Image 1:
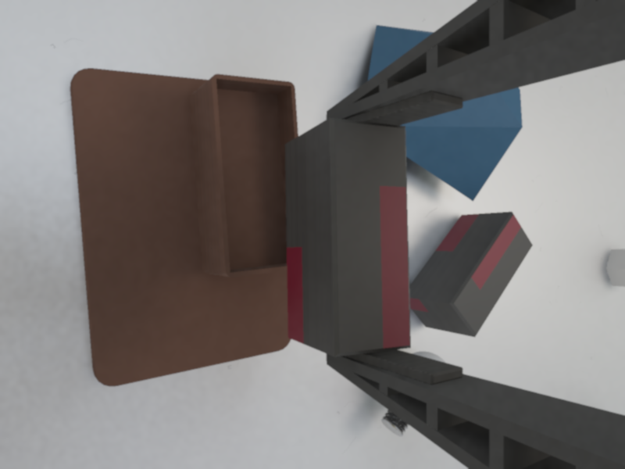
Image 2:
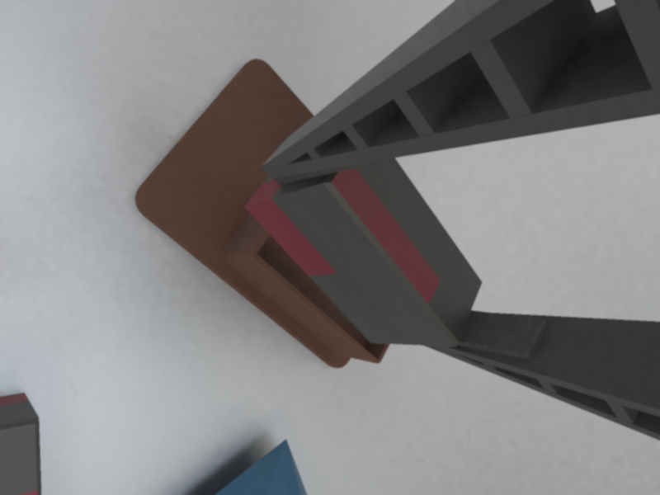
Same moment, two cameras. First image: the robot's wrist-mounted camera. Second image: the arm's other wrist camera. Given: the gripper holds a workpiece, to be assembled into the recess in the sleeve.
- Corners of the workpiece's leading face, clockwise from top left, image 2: (286, 157), (394, 287), (368, 338), (246, 207)
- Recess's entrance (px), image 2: (341, 278)
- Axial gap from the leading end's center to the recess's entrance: 23.8 mm
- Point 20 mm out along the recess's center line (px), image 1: (288, 168)
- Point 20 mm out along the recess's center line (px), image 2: (378, 279)

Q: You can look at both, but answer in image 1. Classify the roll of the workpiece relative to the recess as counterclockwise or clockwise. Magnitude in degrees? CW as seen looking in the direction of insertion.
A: Clockwise, 4°

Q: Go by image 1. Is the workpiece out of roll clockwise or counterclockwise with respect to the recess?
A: Clockwise
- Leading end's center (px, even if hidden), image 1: (318, 240)
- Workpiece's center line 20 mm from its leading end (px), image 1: (348, 238)
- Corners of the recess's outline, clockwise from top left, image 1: (216, 78), (291, 86), (303, 264), (230, 272)
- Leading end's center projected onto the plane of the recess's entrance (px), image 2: (287, 254)
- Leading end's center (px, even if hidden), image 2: (329, 252)
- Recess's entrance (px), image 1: (261, 175)

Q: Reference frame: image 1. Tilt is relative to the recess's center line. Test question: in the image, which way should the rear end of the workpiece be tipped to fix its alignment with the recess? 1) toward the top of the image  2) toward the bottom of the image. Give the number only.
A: 2

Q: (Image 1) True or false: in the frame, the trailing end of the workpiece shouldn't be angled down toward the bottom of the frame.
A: False

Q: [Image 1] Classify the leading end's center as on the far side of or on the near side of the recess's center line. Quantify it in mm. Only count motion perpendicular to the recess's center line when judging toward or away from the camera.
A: Far side, 5.2 mm
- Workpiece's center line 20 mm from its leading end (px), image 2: (377, 245)
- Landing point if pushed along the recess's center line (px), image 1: (284, 240)

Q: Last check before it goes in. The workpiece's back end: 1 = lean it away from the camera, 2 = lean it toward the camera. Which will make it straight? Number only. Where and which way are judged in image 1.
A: 1

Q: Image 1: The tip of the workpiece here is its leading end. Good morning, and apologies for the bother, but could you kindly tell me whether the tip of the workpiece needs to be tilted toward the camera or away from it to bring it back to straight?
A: Toward
